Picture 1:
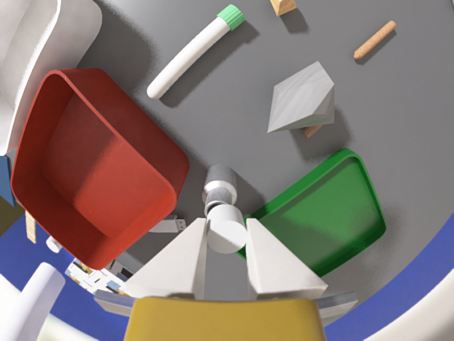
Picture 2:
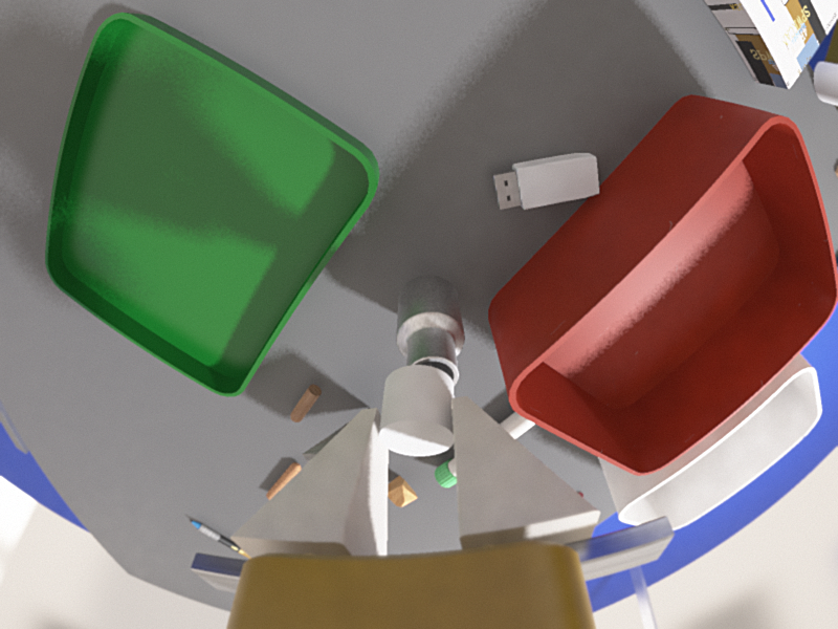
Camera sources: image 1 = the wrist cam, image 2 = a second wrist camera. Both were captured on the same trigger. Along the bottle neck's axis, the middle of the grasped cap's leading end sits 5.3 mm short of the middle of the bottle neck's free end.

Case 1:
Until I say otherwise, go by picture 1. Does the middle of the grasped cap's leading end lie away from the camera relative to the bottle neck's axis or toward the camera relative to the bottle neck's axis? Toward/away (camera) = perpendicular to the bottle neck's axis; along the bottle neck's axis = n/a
away
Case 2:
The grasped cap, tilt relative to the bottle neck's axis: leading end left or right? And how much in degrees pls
left, 4.0°
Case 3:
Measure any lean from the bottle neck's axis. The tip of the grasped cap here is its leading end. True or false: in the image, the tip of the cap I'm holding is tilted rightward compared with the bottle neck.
False
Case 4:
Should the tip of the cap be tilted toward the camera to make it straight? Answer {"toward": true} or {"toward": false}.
{"toward": true}
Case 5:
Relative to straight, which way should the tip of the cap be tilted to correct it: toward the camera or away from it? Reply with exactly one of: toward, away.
toward
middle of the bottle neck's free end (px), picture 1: x=218, y=212
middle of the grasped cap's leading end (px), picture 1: x=224, y=219
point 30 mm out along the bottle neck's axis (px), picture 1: x=216, y=244
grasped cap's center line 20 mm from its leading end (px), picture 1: x=227, y=237
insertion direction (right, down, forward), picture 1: [0.00, -0.42, 0.91]
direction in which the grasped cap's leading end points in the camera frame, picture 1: [-0.07, -0.29, 0.96]
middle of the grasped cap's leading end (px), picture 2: x=419, y=386
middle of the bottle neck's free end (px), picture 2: x=432, y=377
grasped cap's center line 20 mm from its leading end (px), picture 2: x=416, y=437
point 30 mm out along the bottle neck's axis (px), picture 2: x=435, y=446
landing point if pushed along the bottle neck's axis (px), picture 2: x=419, y=375
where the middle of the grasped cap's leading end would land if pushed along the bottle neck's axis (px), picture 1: x=224, y=214
